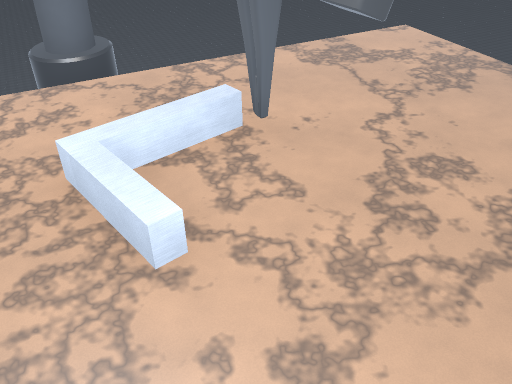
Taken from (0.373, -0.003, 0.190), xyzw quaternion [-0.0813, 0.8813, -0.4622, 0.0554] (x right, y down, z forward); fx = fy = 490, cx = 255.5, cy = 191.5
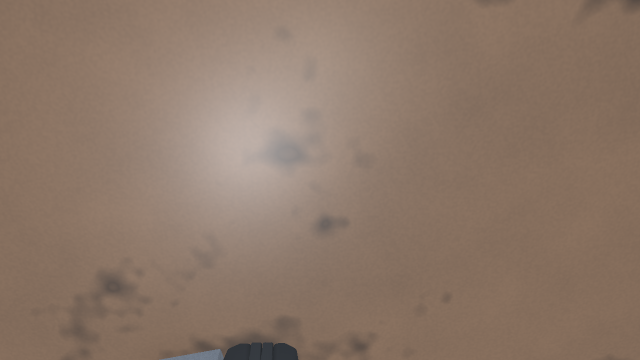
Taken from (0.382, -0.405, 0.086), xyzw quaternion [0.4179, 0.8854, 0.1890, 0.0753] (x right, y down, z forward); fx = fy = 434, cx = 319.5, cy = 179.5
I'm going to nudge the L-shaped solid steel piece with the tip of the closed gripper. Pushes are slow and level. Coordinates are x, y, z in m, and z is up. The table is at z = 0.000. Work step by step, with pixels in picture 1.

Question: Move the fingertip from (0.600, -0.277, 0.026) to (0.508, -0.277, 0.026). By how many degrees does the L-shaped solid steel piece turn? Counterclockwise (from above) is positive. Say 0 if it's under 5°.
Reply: Center of mass: (146, 156)
Path: (26, 138) to (146, 147)
Looking along the push, its line passes 0.005 m right of the center of mass.
Pushing on the right turns it counterclockwise.
Answer: 20
